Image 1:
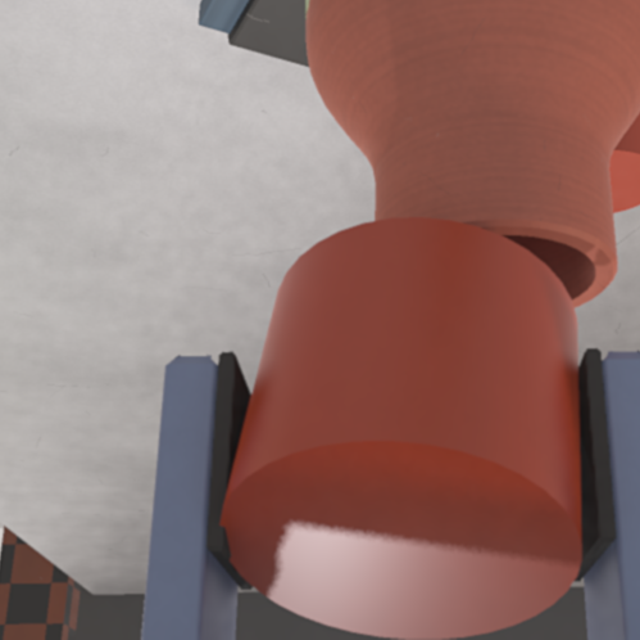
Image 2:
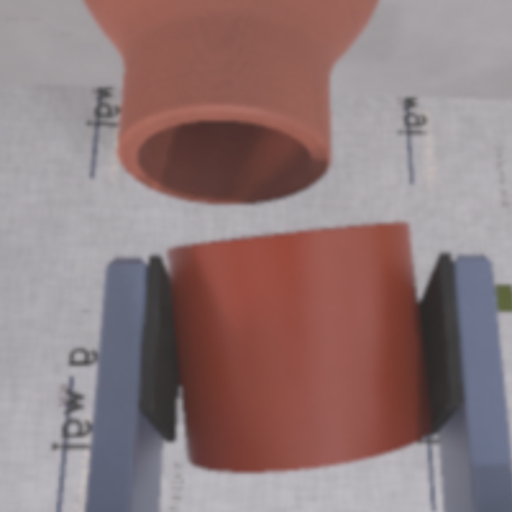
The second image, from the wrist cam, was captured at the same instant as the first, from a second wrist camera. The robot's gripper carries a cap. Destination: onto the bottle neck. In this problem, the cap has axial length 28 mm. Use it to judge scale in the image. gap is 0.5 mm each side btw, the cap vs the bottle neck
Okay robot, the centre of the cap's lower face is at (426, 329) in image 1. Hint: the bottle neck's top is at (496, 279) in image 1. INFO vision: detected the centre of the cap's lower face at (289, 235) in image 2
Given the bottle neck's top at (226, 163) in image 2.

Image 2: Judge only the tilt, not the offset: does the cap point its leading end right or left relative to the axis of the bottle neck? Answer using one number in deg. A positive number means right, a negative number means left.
-6.8
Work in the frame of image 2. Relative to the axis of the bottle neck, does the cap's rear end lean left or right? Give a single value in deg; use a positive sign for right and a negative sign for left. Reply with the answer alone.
6.8
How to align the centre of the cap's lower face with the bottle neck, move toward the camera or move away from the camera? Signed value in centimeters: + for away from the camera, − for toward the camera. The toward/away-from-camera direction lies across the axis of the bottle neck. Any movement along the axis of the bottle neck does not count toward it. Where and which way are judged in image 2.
-0.50
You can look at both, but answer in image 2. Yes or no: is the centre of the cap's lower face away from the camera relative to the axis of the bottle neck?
yes
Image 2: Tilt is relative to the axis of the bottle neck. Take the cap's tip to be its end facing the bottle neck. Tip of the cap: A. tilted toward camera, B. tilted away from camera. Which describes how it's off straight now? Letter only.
A
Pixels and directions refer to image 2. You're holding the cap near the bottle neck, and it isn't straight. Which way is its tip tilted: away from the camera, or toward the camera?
toward
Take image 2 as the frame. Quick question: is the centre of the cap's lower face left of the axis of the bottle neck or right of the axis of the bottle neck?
right
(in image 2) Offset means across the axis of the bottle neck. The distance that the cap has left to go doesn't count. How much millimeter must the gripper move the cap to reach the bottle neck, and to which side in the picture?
8.9 mm to the left
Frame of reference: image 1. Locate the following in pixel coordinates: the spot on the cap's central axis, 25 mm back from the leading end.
(404, 519)
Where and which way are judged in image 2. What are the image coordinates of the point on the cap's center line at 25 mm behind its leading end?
(308, 414)
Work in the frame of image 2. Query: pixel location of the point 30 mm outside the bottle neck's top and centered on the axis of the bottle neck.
(219, 378)
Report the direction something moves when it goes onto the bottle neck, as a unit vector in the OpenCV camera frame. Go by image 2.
[-0.03, -0.91, 0.41]
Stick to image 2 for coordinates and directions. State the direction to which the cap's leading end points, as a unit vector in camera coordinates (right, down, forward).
[-0.11, -0.99, 0.05]
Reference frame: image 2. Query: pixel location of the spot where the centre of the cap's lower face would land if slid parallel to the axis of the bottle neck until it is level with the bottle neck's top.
(289, 180)
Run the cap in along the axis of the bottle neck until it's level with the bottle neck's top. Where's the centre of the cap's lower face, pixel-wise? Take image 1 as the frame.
(425, 260)
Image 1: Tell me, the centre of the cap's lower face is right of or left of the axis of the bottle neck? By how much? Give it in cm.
left, 0.83 cm
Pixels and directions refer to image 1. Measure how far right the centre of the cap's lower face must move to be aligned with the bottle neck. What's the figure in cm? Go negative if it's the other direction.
0.83
